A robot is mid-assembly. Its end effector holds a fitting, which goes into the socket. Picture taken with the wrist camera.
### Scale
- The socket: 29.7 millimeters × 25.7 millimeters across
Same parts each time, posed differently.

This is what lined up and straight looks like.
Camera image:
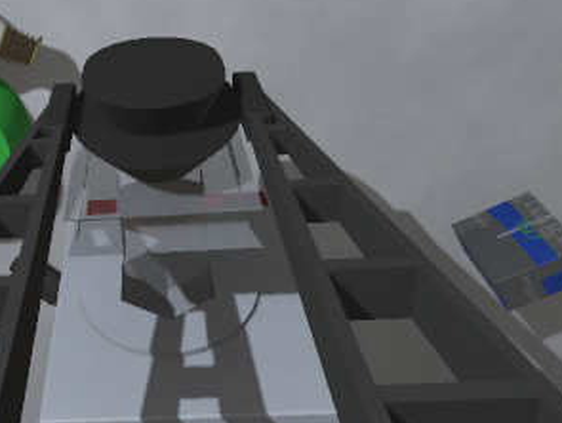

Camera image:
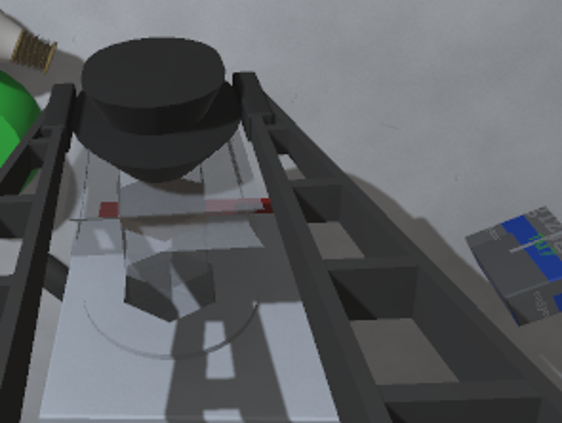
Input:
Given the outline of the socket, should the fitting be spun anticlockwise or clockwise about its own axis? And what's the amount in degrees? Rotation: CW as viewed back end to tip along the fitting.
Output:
clockwise, 3°
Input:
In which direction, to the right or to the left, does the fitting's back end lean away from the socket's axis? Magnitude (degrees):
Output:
0°
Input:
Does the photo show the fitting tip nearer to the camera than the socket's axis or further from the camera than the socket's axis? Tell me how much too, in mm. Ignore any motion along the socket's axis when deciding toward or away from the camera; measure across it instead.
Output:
nearer, 3.7 mm
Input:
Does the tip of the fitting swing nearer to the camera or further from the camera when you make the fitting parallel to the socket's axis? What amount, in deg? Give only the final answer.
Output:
further, 1°
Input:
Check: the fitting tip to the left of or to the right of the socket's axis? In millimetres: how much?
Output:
left, 0.5 mm
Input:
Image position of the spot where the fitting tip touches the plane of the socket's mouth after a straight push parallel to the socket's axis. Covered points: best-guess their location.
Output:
[168, 292]

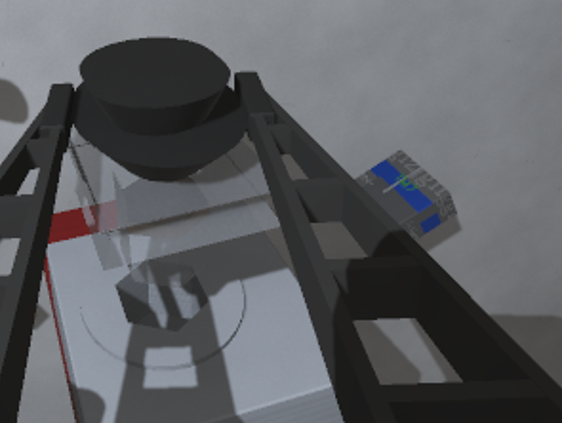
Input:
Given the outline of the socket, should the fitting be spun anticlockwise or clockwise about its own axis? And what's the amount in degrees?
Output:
0°
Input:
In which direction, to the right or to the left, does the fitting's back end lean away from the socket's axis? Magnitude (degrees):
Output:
left, 2°
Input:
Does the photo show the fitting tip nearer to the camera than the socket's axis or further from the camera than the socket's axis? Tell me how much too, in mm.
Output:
nearer, 9.3 mm
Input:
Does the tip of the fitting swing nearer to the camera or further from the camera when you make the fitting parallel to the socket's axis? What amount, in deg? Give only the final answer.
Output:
further, 4°
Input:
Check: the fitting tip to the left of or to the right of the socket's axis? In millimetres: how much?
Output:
right, 1.5 mm
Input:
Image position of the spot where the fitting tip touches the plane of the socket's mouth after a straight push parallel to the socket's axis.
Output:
[167, 317]

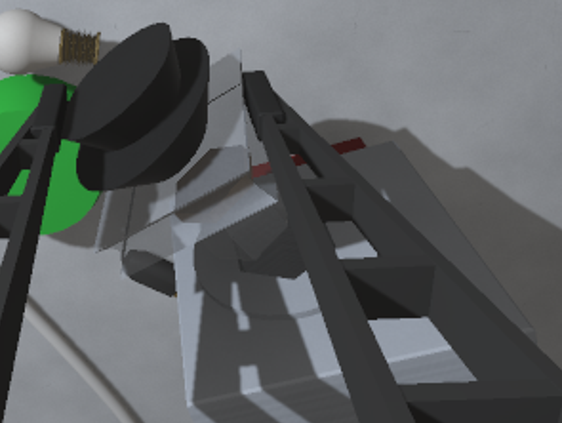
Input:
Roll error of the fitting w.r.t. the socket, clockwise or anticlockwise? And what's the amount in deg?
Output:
clockwise, 9°
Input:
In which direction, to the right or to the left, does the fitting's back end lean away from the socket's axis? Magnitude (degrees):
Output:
left, 21°
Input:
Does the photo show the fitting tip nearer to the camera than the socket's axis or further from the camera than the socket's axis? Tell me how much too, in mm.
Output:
further, 0.5 mm
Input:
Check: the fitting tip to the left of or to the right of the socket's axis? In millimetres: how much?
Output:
left, 6.3 mm
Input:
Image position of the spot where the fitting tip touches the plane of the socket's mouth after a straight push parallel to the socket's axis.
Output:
[258, 245]

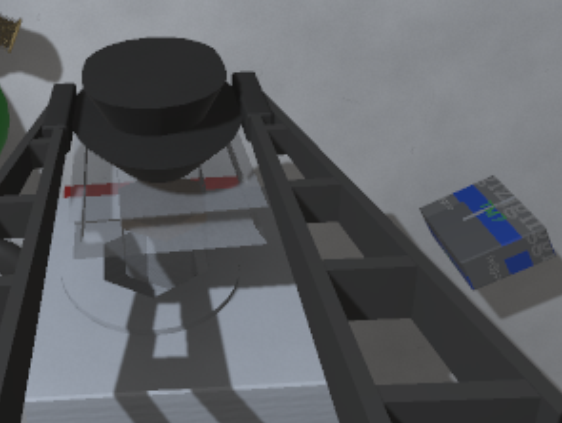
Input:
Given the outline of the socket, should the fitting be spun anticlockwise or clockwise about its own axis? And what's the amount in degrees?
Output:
0°
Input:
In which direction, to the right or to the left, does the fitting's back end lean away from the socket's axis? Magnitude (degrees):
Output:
left, 2°
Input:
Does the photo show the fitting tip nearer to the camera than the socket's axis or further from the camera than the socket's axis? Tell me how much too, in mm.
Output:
nearer, 2.2 mm
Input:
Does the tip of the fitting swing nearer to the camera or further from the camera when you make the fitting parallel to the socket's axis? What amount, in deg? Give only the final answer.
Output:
further, 1°
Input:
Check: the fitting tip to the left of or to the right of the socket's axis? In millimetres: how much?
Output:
right, 4.5 mm
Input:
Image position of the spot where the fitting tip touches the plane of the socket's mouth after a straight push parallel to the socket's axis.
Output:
[165, 264]

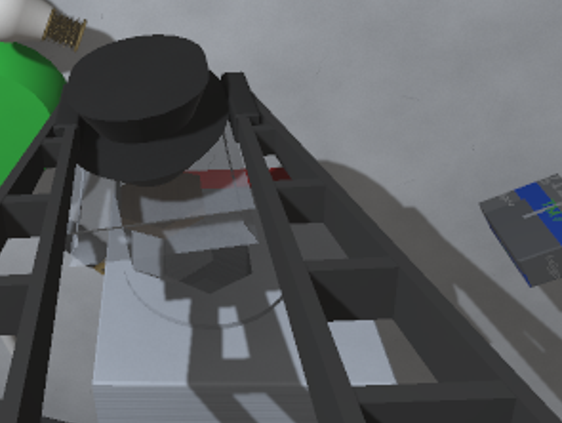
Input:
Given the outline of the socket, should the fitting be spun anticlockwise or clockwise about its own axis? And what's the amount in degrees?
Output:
clockwise, 3°
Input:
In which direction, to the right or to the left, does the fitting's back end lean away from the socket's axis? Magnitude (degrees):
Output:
left, 6°
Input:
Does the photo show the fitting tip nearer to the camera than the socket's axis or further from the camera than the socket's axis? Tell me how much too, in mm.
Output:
nearer, 9.5 mm
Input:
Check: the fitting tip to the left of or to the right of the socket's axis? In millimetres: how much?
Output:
left, 10.0 mm
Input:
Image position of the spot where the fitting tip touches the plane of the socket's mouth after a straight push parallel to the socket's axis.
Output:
[173, 280]

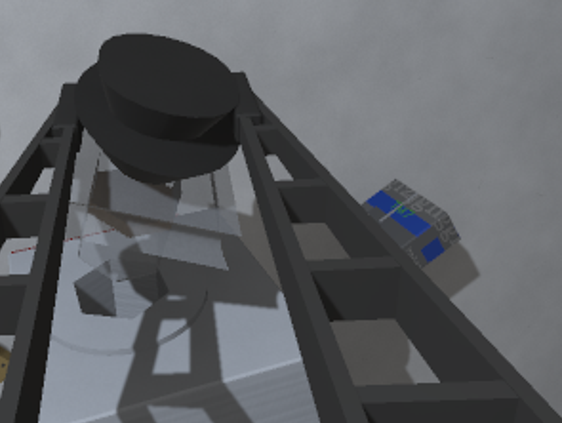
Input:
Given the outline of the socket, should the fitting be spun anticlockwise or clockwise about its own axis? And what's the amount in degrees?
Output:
anticlockwise, 15°
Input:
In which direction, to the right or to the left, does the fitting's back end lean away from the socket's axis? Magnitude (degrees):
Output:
right, 18°
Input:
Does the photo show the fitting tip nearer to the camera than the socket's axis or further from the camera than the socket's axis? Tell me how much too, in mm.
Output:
nearer, 3.4 mm
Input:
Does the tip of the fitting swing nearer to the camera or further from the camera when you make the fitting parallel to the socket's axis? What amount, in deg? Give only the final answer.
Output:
nearer, 11°
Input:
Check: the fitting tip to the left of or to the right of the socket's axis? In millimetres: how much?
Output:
right, 0.6 mm
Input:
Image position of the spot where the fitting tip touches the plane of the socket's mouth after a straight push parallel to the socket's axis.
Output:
[123, 293]

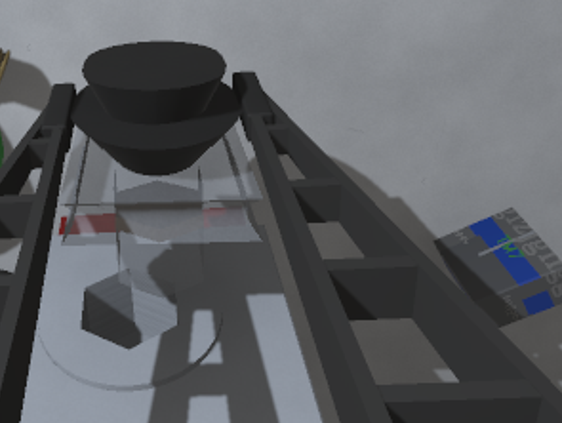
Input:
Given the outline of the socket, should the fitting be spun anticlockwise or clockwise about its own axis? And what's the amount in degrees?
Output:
0°
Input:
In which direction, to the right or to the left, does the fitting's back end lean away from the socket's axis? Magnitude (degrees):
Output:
right, 2°
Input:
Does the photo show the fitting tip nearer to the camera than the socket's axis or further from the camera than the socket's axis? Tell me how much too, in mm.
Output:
further, 1.2 mm
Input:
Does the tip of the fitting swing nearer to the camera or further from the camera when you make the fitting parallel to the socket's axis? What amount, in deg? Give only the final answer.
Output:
further, 7°
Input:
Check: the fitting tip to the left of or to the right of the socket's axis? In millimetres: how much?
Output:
right, 9.4 mm
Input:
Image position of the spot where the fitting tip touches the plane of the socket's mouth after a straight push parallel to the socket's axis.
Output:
[162, 299]
